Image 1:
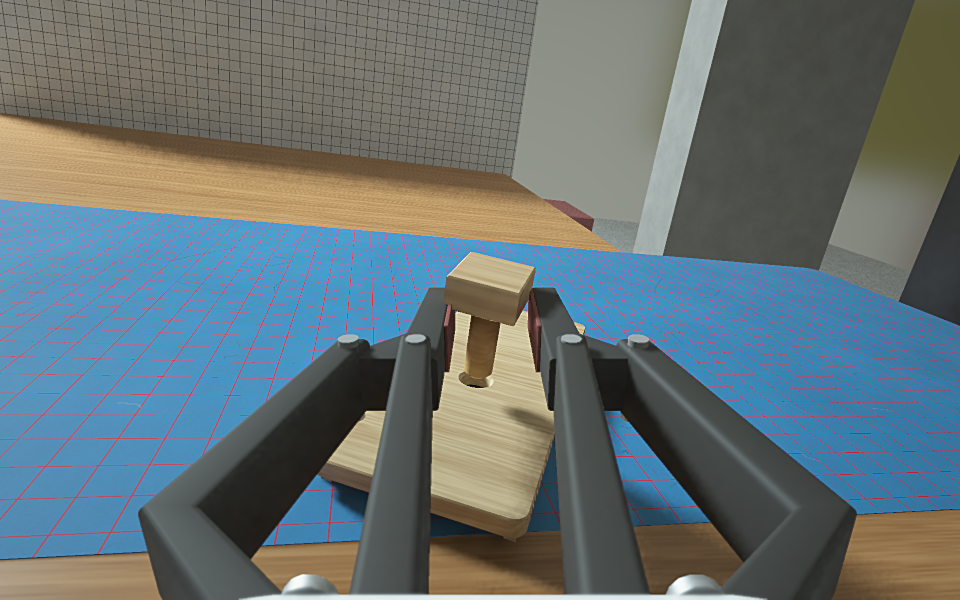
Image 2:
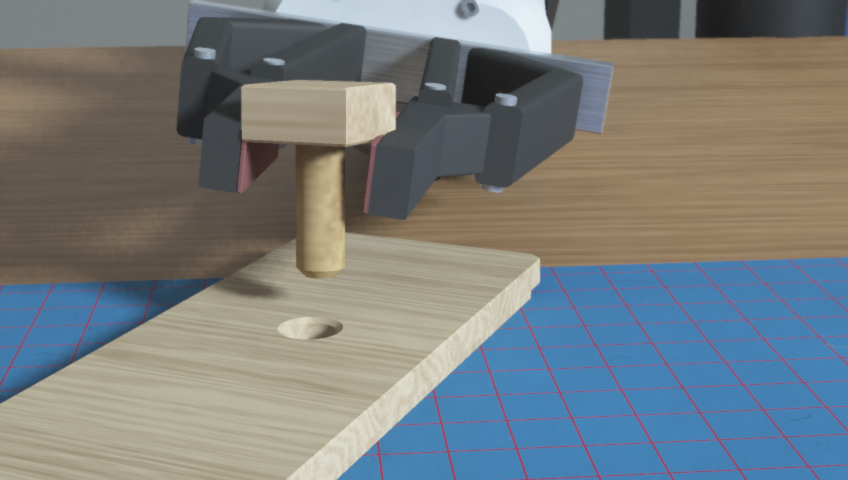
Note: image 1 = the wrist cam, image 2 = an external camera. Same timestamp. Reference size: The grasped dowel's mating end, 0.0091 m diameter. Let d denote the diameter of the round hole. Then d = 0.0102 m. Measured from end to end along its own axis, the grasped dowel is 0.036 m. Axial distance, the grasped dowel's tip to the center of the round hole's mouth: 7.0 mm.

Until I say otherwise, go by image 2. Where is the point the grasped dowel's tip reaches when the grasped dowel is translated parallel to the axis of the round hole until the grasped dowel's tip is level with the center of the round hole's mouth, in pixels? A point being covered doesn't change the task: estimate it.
(321, 310)

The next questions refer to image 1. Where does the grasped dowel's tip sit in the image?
(477, 373)

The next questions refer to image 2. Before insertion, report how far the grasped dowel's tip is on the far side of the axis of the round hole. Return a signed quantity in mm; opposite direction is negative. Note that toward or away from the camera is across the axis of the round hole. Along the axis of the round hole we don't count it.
9.2

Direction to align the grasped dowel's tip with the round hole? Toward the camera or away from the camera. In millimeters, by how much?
toward, 9.2 mm

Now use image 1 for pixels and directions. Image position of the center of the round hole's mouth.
(475, 379)

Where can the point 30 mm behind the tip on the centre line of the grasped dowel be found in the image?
(490, 289)

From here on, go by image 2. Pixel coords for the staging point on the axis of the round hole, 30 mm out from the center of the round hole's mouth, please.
(305, 168)

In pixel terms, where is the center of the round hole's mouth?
(310, 327)

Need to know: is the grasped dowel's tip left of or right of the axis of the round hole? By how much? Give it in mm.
right, 2.2 mm

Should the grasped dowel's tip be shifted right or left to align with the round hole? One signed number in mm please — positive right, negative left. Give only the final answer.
-2.2

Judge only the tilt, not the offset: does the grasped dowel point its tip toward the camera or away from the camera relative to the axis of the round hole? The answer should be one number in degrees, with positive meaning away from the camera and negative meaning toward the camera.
-7

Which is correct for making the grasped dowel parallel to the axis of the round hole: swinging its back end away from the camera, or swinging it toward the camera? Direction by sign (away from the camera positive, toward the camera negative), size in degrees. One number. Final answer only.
-7

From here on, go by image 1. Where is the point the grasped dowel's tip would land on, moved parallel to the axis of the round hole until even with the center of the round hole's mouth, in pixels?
(474, 393)

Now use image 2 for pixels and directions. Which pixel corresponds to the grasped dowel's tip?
(320, 275)

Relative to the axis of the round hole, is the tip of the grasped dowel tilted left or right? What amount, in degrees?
left, 1°

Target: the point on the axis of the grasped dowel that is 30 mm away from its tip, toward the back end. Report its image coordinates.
(320, 115)

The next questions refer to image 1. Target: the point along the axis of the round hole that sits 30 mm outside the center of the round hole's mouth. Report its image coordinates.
(488, 295)
